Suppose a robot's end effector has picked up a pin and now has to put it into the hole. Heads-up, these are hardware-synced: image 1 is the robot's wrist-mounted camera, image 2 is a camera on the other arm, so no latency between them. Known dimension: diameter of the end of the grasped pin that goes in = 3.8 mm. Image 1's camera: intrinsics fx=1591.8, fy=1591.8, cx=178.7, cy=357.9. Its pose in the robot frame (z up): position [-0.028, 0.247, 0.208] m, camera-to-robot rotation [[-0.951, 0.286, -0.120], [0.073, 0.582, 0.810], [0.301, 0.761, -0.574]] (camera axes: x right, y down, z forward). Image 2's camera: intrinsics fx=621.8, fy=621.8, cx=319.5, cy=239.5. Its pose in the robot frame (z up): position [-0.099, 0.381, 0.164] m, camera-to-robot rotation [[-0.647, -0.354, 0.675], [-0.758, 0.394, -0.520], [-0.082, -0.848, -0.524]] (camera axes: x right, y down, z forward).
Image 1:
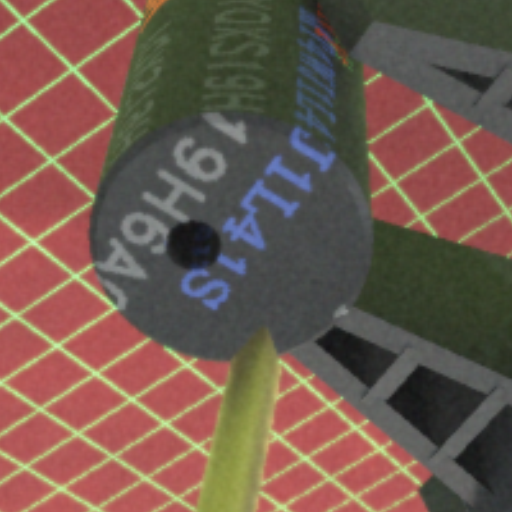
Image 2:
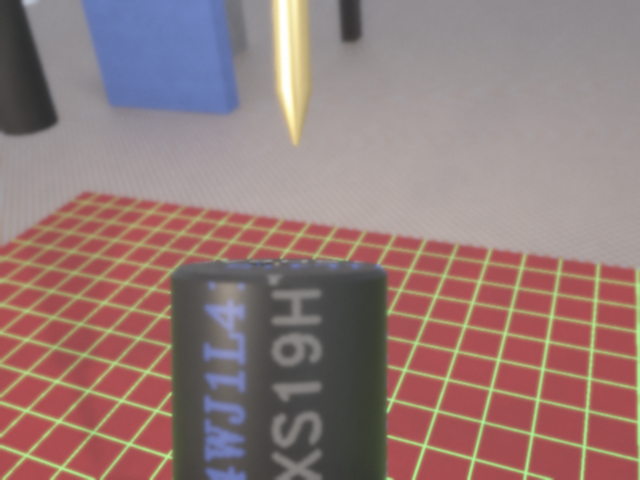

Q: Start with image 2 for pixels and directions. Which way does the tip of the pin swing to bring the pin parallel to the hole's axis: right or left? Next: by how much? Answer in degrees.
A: 2° left
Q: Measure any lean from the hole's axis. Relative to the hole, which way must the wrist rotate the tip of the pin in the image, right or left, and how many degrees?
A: Left, 2 degrees
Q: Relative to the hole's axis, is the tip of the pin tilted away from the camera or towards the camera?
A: Towards
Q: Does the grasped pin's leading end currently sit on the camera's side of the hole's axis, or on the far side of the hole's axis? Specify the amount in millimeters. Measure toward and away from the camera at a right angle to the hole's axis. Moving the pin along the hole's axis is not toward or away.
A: 5 mm to the camera's side
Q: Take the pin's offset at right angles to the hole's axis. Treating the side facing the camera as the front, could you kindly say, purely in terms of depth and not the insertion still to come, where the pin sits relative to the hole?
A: In front of it
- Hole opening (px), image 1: (193, 245)
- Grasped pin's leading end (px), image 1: (263, 328)
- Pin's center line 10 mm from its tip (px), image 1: (248, 401)
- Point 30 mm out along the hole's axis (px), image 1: (163, 457)
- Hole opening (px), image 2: (268, 263)
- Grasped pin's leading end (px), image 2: (296, 145)
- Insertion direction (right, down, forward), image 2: [0.00, 1.00, 0.04]
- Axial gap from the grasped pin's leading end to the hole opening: 13 mm
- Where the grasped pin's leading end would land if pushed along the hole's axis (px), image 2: (296, 267)
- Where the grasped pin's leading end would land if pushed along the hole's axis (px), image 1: (268, 247)
